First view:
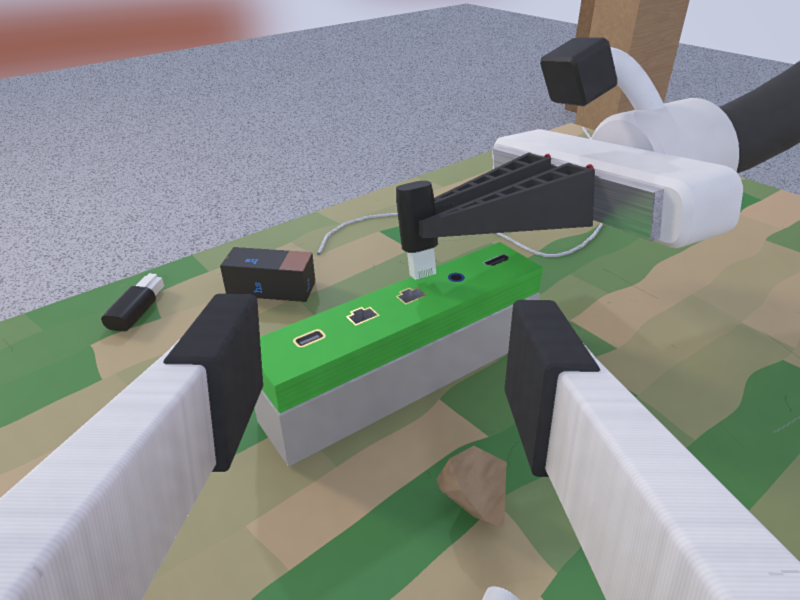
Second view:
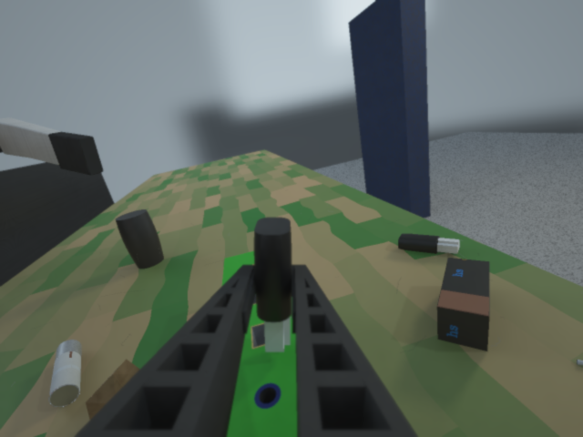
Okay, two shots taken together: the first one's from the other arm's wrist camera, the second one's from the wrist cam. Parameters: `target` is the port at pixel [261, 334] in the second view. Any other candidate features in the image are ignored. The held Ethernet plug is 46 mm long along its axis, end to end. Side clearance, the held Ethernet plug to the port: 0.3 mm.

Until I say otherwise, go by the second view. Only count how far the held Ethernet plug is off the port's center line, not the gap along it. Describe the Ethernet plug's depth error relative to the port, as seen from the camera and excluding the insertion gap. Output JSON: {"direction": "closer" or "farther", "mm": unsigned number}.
{"direction": "closer", "mm": 11.7}
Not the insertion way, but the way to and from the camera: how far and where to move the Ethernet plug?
11.7 mm farther from the camera
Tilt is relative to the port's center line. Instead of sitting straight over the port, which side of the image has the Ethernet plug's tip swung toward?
Left
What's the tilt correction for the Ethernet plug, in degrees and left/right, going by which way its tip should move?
11° right
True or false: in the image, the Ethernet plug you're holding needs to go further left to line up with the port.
True
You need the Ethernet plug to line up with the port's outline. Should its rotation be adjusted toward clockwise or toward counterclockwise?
It should be adjusted toward counterclockwise.
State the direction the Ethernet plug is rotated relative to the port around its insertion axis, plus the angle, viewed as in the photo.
clockwise, 10°
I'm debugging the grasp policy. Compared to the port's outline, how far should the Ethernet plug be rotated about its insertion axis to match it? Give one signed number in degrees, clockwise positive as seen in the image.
-10°
